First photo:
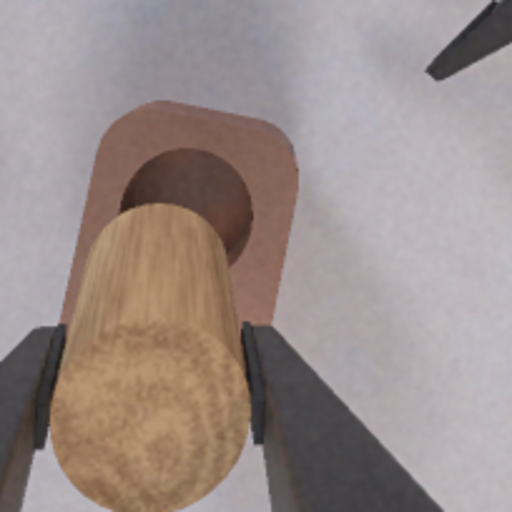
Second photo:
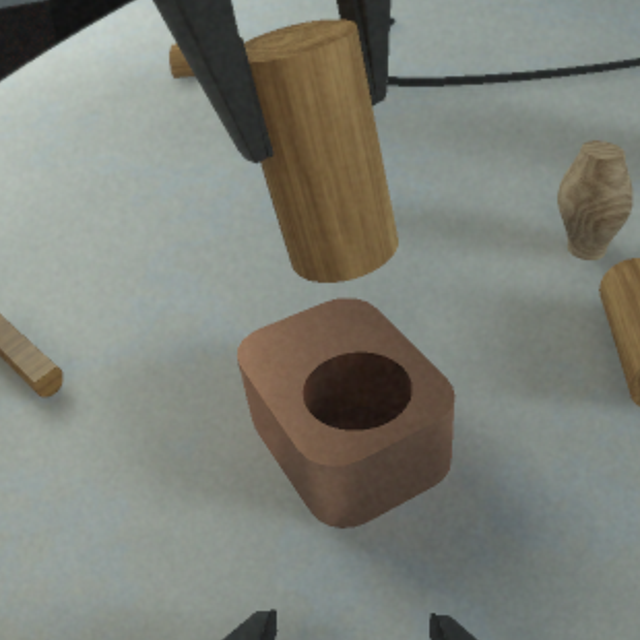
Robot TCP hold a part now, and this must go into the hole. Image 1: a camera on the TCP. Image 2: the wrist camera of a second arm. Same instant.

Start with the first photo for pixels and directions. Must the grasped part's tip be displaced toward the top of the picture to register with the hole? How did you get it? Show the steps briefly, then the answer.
Tip at [157, 274], hole at [186, 216]
Gap along the axis ≈ 37.9 mm
Pushed straight in, it lands at [180, 227]
Its miss has a component of 11.1 px toward the bottom of the picture
Scale that way ≈ 5.28 px/mm
Offset = 11.1 / 5.28 = 2.1 mm
So: yes
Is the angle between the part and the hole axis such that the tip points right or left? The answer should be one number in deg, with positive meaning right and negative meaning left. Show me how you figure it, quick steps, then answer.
Tip at [157, 274]
30 mm back along its center line: [153, 359]
If it were straight, that would be at [128, 332]
The difference has a component of 25.0 px right
At about 7.91 px/mm, that's 25.0 / 7.91 = 3.2 mm
Its rear end leans asin(3.2 / 30) = 6° that way, so its tip points left
So: -6
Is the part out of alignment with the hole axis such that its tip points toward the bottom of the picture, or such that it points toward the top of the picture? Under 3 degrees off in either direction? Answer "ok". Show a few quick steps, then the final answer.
Tip at [157, 274]
30 mm back along its center line: [153, 359]
If it were straight, that would be at [128, 332]
The difference has a component of 27.5 px toward the bottom of the picture
At about 8.19 px/mm, that's 27.5 / 8.19 = 3.4 mm
Its rear end leans asin(3.4 / 30) = 7° that way, so its tip points toward the top of the picture
So: up
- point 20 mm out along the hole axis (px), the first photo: [175, 237]
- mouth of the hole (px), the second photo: [357, 389]
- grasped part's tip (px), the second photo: [344, 249]
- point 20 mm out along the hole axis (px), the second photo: [352, 324]
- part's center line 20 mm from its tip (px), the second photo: [322, 162]
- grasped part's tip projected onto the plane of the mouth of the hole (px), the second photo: [354, 382]
